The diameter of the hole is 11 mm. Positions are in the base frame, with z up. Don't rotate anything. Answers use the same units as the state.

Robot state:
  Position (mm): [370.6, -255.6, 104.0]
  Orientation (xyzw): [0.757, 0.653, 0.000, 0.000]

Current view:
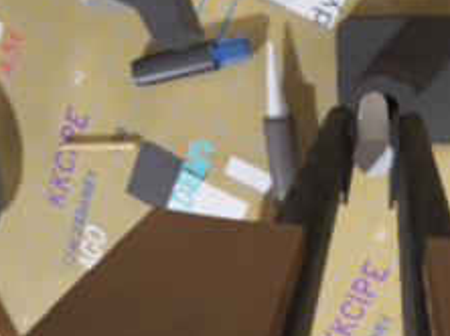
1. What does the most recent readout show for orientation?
[0.757, 0.653, 0.000, 0.000]

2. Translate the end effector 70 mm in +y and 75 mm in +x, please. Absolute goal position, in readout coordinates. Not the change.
[445.6, -185.6, 104.0]
